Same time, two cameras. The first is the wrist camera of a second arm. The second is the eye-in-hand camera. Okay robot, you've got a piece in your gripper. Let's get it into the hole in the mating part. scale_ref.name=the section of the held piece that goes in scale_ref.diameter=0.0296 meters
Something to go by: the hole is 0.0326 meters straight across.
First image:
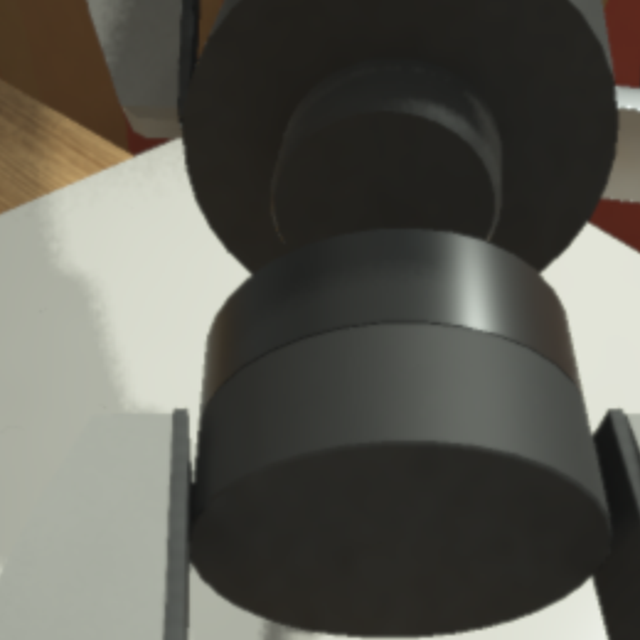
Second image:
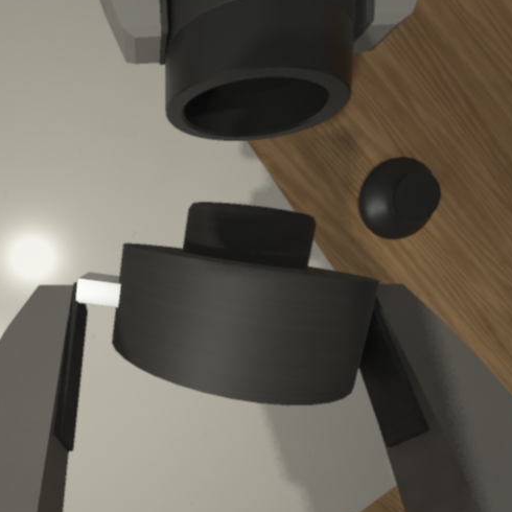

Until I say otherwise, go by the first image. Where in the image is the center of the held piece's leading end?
[381, 212]
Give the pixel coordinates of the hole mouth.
[381, 363]
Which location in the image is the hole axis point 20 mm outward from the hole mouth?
[375, 244]
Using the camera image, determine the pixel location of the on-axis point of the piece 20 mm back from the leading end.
[392, 129]
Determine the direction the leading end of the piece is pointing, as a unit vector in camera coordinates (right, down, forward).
[-0.19, 0.77, -0.61]
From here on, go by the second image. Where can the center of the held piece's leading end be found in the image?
[251, 211]
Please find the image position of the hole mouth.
[252, 112]
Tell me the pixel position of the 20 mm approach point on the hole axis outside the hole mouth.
[251, 198]
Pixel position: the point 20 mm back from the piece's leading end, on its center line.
[236, 294]
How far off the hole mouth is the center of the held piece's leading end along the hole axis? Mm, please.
23 mm
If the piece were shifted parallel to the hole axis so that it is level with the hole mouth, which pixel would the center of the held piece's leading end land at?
[253, 108]
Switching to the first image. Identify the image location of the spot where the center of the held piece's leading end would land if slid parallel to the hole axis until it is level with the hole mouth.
[389, 350]
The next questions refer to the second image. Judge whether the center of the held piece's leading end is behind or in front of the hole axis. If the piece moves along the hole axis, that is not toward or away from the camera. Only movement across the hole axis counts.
in front
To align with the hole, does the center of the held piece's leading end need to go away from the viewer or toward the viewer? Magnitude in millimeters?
2 mm away
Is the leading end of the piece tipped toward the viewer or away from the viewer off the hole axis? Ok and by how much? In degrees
3° toward
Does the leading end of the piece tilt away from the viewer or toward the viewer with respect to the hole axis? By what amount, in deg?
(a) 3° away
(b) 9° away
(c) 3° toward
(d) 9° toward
c
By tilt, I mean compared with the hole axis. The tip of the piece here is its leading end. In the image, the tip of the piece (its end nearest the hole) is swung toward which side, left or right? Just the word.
right
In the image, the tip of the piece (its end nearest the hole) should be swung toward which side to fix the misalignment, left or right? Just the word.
left
